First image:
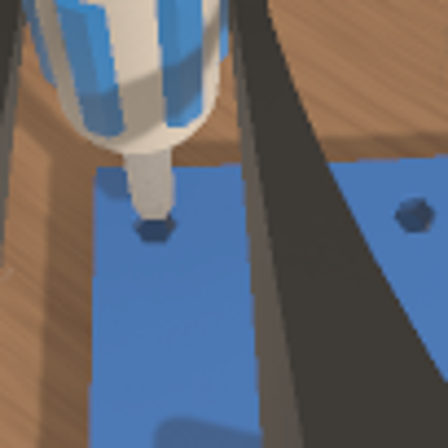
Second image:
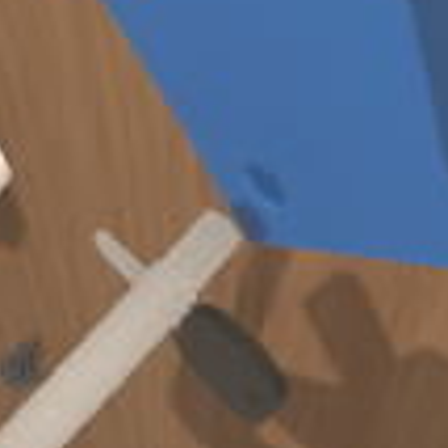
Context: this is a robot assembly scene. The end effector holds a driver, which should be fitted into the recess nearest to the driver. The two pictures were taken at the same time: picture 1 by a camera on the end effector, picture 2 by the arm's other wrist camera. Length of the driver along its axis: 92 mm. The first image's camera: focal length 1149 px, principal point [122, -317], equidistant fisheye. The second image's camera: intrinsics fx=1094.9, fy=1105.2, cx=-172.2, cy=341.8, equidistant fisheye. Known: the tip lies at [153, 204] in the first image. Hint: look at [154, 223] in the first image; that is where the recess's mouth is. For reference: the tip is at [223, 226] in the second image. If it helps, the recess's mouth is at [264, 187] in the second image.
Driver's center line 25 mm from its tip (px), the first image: [146, 148]
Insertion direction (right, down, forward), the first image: [0.00, 0.72, 0.69]
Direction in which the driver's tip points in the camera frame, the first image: [0.06, 0.71, 0.70]
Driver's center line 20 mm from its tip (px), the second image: [125, 336]
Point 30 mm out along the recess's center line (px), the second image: [108, 338]
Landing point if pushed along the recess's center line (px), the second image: [262, 188]
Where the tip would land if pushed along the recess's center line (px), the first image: [152, 219]
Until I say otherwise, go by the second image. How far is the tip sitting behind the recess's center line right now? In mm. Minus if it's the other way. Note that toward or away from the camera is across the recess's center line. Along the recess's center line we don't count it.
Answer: 0.7
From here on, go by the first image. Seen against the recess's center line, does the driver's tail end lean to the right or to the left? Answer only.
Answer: Left
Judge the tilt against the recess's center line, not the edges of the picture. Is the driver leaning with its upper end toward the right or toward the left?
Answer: Its upper end is leaning toward the left.
